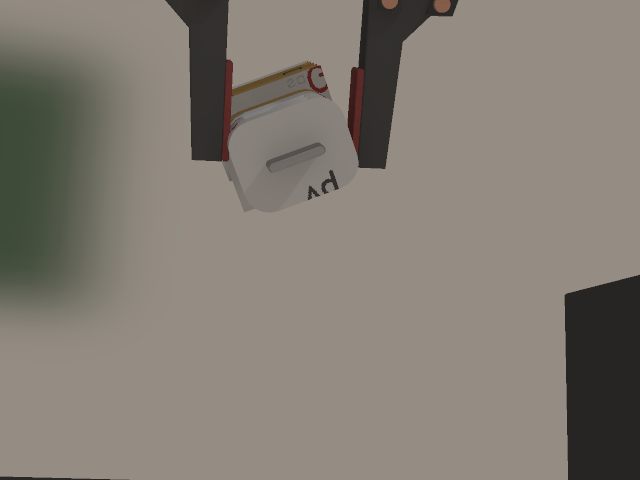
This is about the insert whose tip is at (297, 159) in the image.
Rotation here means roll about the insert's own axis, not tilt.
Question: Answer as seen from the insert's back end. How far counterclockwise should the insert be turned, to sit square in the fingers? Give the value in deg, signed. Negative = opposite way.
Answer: +23
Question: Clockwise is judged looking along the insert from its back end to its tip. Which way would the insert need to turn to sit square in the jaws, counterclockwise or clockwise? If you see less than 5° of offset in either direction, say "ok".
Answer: counterclockwise
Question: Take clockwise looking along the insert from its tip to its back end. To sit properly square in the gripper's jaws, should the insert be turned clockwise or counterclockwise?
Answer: clockwise
